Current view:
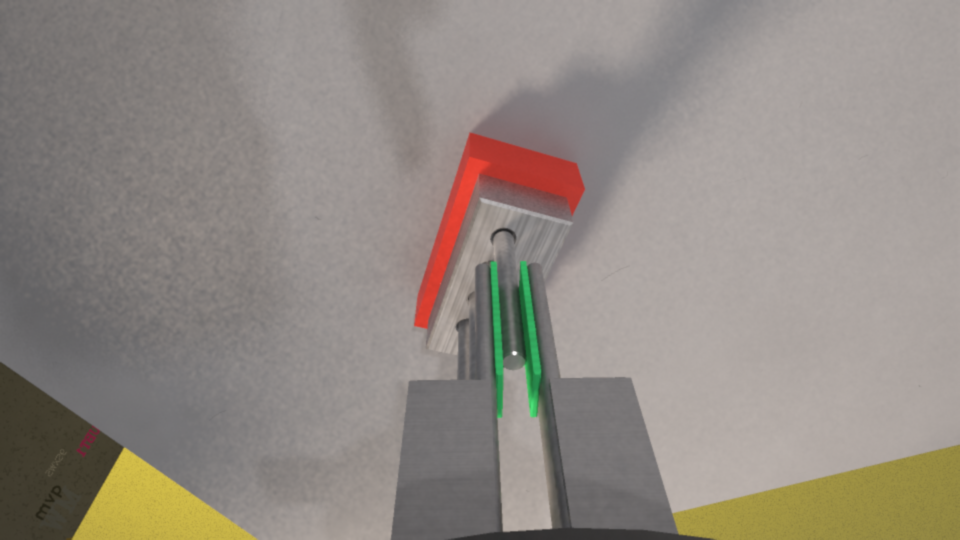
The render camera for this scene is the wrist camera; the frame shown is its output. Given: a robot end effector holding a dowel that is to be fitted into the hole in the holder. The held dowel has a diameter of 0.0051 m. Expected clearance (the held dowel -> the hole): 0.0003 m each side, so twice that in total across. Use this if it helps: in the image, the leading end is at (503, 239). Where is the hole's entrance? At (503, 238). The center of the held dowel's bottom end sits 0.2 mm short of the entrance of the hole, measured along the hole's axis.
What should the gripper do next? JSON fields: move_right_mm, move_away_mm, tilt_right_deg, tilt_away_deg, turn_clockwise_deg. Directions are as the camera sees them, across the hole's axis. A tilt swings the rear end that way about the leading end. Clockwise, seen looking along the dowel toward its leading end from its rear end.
{"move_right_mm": 0.0, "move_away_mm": 0.0, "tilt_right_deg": 0, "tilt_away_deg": 0, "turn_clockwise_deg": 0}

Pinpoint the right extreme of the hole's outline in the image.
(514, 237)

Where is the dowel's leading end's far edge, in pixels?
(504, 247)

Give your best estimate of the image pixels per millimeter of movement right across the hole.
3.9

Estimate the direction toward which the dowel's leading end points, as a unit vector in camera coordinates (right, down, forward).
[-0.01, -0.60, 0.80]

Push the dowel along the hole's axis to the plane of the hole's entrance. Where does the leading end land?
(503, 238)

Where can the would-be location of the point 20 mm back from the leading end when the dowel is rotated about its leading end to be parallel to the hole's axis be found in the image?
(507, 289)

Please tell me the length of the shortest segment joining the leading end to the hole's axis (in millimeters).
0
